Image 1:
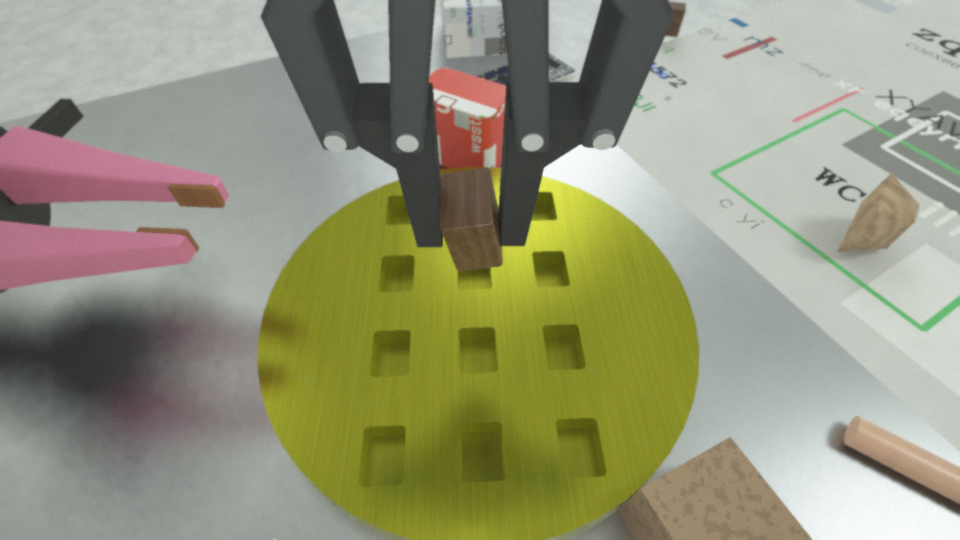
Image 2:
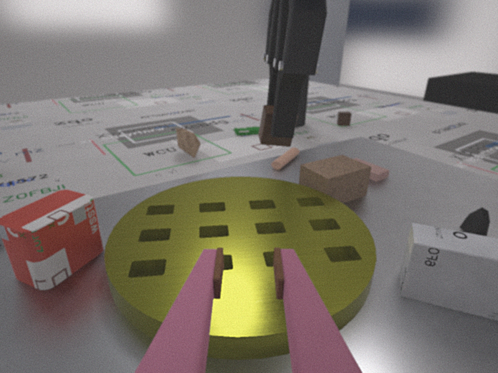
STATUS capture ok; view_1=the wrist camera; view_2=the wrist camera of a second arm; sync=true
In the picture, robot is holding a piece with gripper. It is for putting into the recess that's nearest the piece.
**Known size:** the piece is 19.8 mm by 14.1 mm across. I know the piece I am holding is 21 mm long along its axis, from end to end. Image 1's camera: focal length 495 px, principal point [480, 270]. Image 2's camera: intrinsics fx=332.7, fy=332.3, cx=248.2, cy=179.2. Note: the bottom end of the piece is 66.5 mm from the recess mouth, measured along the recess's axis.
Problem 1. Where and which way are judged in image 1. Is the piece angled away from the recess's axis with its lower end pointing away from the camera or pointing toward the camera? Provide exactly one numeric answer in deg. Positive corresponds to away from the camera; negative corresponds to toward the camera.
7
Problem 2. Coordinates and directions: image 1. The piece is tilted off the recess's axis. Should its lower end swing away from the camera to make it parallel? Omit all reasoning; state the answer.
No
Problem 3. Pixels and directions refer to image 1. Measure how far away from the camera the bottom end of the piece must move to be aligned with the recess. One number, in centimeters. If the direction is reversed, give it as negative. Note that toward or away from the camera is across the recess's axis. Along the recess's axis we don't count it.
0.00
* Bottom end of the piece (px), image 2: [274, 140]
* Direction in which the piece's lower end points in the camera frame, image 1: [0.16, 0.52, 0.84]
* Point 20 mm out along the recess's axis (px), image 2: [271, 203]
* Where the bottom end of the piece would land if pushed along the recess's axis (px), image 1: [478, 349]
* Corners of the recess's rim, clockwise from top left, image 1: [458, 328], [494, 326], [498, 372], [459, 373]
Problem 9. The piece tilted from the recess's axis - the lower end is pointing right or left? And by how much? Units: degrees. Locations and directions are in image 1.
Right, 10°
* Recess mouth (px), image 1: [477, 349]
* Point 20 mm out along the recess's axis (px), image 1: [477, 323]
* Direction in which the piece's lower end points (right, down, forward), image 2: [-0.14, 0.82, 0.55]
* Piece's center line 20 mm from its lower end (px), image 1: [466, 199]
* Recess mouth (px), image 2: [270, 227]
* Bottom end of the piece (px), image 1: [478, 241]
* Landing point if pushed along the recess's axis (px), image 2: [270, 227]
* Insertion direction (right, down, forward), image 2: [-0.01, 0.91, 0.42]
